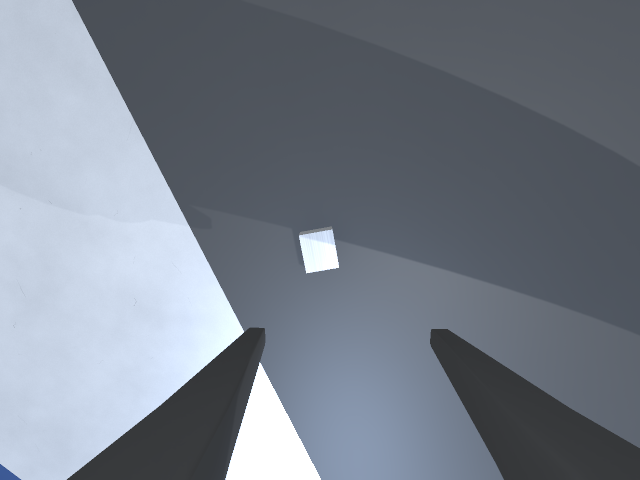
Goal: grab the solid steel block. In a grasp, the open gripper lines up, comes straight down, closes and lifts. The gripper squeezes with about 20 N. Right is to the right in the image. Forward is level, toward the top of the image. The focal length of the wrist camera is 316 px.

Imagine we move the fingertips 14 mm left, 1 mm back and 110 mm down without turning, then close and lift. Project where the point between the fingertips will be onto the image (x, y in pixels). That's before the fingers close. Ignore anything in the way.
(316, 263)

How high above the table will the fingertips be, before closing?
6 mm

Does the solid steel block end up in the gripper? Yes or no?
Yes
